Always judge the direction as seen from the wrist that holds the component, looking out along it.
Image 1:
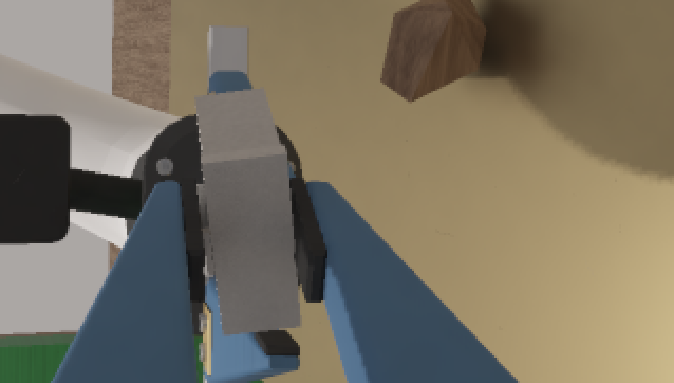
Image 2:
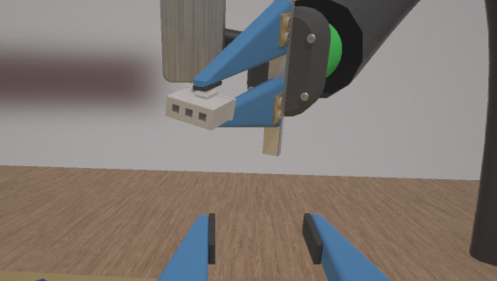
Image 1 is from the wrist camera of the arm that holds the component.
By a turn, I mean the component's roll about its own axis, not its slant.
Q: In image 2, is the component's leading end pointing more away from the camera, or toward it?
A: toward

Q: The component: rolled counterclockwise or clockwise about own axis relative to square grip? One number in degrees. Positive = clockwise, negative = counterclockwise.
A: -8.1

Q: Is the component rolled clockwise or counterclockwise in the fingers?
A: counterclockwise
